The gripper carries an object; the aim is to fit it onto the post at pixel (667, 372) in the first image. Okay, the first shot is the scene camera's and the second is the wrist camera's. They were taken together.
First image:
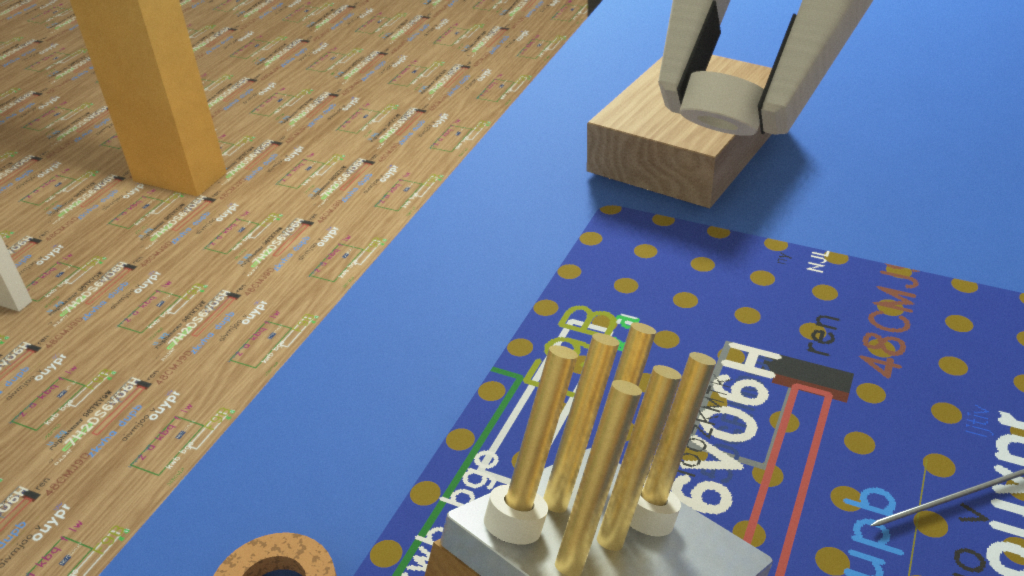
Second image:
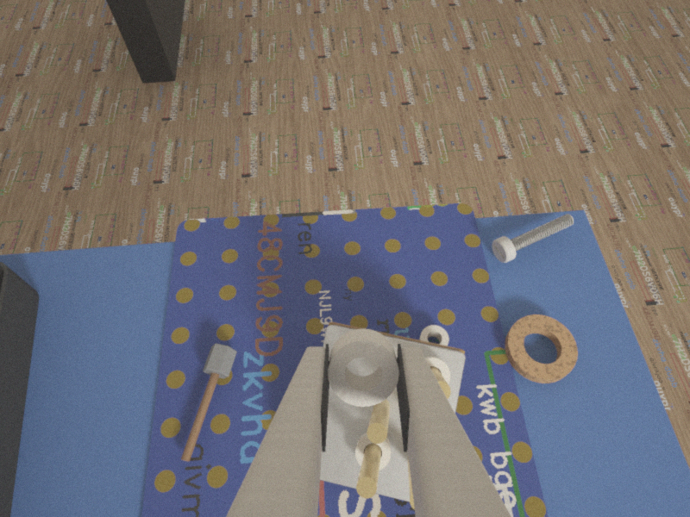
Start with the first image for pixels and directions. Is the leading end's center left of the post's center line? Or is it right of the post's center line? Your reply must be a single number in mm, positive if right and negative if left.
-8.4

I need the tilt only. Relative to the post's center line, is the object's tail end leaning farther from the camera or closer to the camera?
farther

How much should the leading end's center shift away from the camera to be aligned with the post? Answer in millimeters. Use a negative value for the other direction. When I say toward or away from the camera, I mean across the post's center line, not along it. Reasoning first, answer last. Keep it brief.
The first image: leading end at (717, 122), post at (667, 372)
The second image: leading end at (362, 359), post at (377, 433)
Let g be the gap along the axis, d the offset away from the first image's camera, and s the offset to the right in the first image
s ≈ -8.4 mm
In the first image it looks 61.3 mm out along the axis: 0.93 g + 0.37 d + 0.01 s = 61.3
In the second image it looks -18.9 mm out along the axis: 0.23 g + 0.89 d + 0.39 s = -18.9
Solving: g = 81.4 mm, d = -38.6 mm
Final answer: +38.6
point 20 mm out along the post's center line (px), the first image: (687, 313)
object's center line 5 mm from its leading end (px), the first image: (723, 103)
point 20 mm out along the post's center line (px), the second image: (375, 445)
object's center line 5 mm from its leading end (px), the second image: (363, 367)
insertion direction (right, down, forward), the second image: [0.09, 0.10, 0.99]
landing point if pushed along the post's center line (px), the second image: (375, 342)
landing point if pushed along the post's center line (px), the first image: (622, 412)
